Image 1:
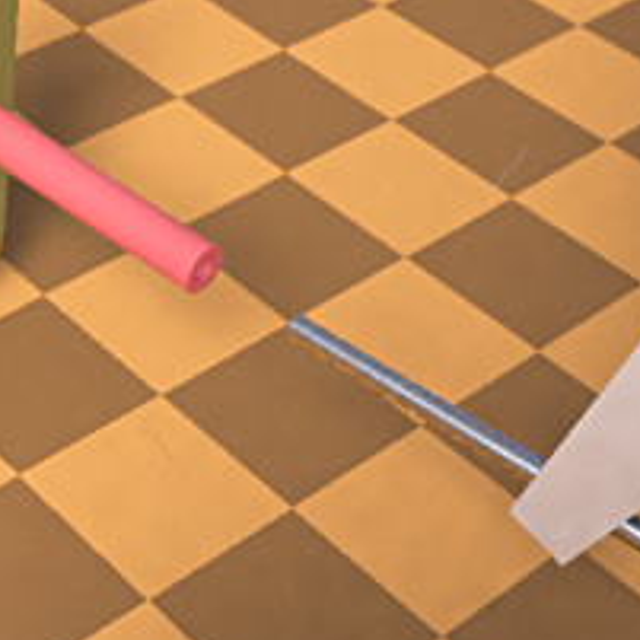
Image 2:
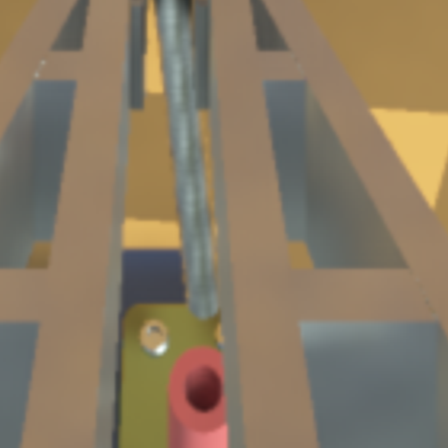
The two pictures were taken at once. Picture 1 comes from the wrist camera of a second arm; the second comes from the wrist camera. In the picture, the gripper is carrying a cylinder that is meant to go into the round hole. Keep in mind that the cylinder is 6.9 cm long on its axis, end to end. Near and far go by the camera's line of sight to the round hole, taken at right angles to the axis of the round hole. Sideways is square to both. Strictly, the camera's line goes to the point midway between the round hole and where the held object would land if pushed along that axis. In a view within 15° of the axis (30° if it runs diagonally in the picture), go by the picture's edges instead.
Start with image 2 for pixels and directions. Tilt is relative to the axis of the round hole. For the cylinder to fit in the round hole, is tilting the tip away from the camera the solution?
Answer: Yes

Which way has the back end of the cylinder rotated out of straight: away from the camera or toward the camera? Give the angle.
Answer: Away from the camera, 2°

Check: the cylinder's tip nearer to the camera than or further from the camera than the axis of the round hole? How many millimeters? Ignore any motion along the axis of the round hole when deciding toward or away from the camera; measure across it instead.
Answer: 0.5 mm nearer

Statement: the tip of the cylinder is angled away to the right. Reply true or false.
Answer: true
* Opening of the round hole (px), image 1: [204, 270]
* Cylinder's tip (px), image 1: [293, 325]
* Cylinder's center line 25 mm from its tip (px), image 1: [439, 413]
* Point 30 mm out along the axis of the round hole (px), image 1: [360, 372]
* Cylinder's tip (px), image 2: [204, 298]
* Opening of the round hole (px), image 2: [203, 388]
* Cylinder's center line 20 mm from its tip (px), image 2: [190, 170]
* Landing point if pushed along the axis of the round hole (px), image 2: [202, 393]
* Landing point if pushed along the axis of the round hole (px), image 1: [205, 267]

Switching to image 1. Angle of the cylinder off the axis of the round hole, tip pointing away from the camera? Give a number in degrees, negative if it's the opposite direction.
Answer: -5

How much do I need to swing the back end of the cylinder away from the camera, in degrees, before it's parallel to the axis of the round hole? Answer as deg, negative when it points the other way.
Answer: -5
